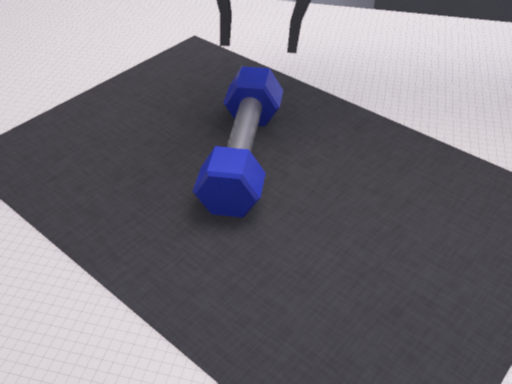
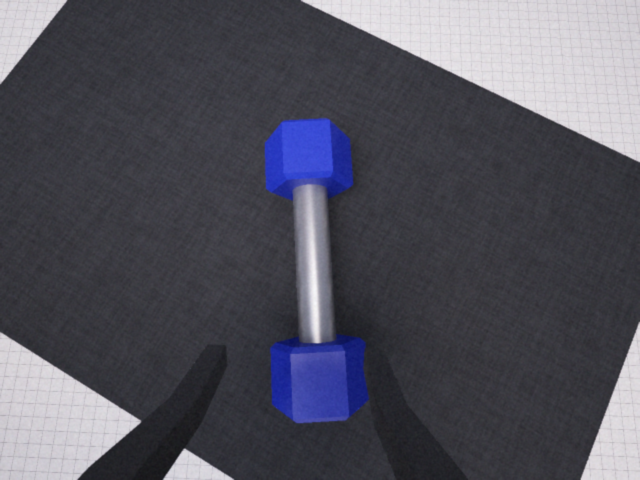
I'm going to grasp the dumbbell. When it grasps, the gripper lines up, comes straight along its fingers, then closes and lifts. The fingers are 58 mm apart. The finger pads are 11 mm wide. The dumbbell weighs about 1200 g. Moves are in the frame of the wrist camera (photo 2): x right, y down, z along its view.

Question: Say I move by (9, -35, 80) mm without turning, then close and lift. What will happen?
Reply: It's held firmly, and lifts cleanly.
